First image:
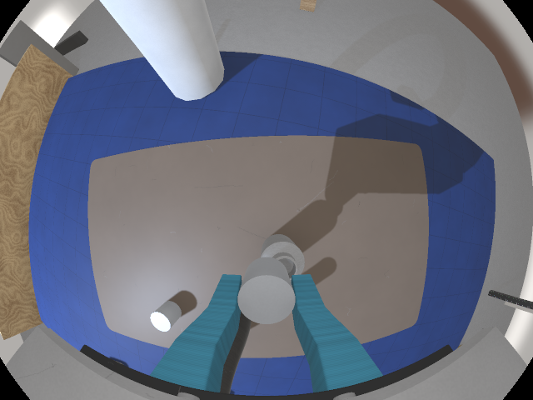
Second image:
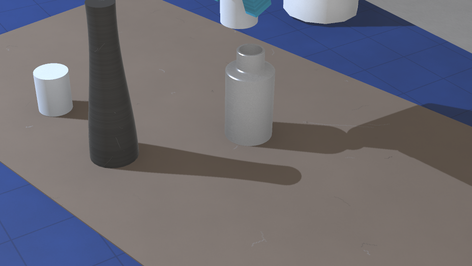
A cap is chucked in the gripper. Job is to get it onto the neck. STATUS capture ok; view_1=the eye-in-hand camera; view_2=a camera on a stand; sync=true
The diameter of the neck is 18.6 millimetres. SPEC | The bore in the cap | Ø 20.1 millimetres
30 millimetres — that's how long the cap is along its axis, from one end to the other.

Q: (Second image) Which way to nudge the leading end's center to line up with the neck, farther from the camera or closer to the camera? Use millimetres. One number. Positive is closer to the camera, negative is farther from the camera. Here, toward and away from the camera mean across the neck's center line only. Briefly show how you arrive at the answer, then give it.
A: The second image: leading end at [239, 20], neck at [250, 49]
The first image: leading end at [266, 277], neck at [284, 269]
Let g be the gap along the axis, d the offset away from the second image's camera, and s the offset to the right in the second image
s ≈ -8.1 mm
In the second image it looks 18.1 mm out along the axis: 0.89 g + 0.45 d = 18.1
In the first image it looks 1.2 mm out along the axis: 0.3 g - 0.86 d - 0.42 s = 1.2
Solving: g = 16.2 mm, d = 8.2 mm
So: +8.2
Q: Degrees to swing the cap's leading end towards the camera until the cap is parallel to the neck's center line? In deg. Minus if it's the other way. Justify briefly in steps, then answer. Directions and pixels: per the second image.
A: Leading end at [239, 20]
10 mm back along its center line: [239, 6]
If it were straight, that would be at [239, 6]
The difference has a component of 0.1 px closer to the camera
At about 0.64 px/mm, that's 0.1 / 0.64 = 0.2 mm
Its back end leans asin(0.2 / 10) = 1° that way, so its leading end points farther from the camera
So: +1
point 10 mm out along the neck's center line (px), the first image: [285, 274]
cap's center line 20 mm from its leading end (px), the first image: [266, 291]
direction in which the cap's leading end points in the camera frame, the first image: [0.00, 0.04, 1.00]
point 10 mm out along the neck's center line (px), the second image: [251, 35]
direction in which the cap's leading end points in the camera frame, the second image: [0.00, 0.82, 0.57]
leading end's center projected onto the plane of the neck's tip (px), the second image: [238, 43]
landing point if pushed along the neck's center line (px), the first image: [266, 269]
